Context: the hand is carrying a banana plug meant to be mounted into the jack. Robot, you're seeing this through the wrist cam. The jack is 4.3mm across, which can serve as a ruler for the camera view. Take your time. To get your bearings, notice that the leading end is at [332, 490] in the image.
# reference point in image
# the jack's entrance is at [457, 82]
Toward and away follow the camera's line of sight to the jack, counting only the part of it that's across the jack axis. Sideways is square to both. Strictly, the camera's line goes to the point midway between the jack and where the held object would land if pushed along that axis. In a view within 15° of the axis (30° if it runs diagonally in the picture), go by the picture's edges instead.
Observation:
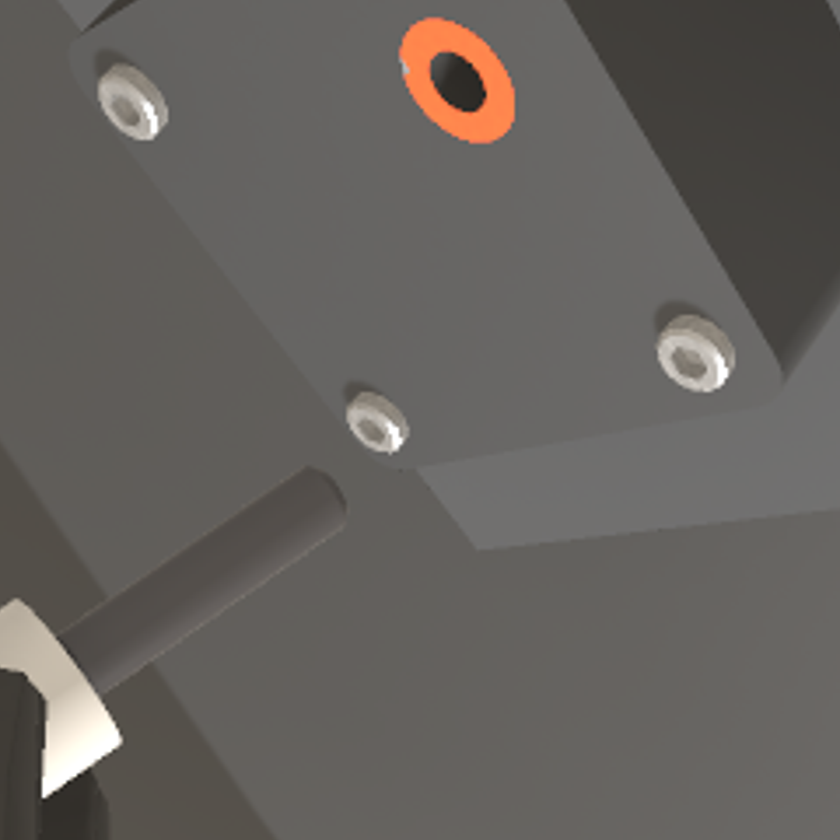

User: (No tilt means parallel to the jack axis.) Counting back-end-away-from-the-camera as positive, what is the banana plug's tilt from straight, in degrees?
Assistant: 13 degrees
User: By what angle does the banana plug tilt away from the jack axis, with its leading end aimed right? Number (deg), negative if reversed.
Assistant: 15
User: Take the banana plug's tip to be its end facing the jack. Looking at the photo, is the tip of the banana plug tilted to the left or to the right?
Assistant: To the right.
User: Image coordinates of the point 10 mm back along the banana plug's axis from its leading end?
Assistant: [188, 589]
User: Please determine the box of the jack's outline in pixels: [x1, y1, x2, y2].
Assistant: [429, 50, 486, 112]
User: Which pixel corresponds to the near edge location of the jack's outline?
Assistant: [471, 63]
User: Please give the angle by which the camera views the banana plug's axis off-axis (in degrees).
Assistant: 74
